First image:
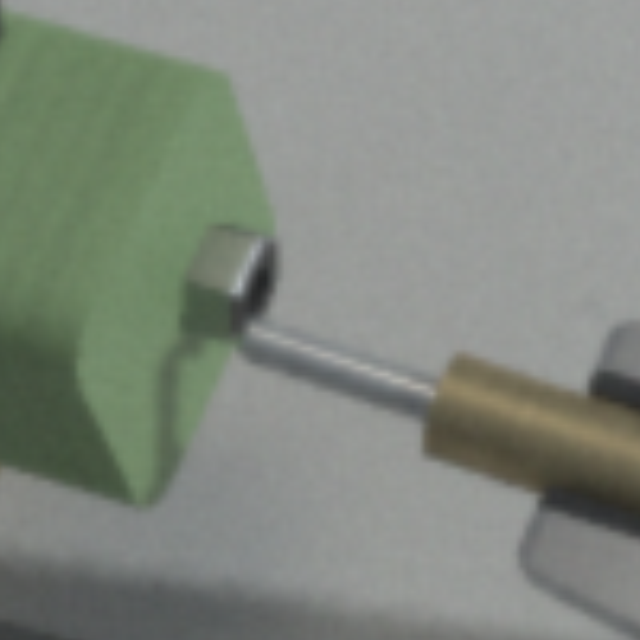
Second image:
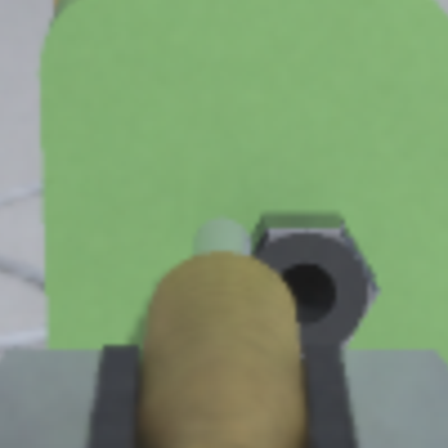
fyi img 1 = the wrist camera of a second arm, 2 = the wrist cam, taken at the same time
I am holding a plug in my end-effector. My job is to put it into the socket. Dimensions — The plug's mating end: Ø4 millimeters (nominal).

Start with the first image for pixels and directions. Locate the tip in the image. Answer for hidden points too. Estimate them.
(244, 336)

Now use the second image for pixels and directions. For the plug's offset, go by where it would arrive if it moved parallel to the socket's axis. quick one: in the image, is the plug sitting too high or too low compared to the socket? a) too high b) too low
a

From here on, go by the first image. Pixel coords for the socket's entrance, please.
(257, 291)

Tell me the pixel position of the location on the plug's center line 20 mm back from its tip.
(465, 411)

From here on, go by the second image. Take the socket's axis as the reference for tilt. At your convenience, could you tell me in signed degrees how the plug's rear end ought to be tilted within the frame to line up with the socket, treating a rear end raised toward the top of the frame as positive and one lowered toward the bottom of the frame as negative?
+2°

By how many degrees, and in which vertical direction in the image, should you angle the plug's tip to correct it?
2° down

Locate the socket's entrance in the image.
(304, 293)

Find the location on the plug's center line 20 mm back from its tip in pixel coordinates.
(221, 333)

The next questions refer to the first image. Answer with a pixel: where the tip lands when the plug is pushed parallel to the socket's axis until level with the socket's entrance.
(222, 329)

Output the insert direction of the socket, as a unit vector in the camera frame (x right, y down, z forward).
[-0.95, -0.27, 0.15]

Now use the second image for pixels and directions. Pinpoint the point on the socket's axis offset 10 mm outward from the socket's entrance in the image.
(313, 331)

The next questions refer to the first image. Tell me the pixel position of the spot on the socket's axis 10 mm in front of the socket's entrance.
(365, 323)

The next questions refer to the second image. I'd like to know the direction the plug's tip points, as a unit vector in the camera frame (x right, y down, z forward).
[0.00, -0.35, 0.94]

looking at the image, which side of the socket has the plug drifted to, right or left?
left

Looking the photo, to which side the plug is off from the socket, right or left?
Left

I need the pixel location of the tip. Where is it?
(221, 244)

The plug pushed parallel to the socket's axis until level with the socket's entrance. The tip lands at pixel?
(220, 237)

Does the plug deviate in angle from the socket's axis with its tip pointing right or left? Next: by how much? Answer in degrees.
1 degree right
